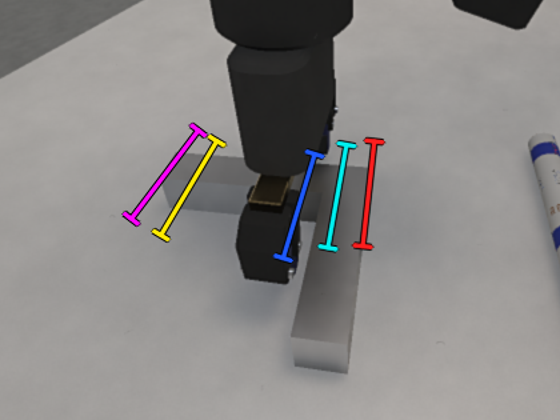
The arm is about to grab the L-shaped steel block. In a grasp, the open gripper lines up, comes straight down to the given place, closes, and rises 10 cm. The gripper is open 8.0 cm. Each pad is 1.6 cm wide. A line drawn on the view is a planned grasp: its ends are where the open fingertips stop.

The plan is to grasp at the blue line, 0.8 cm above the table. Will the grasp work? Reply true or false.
true
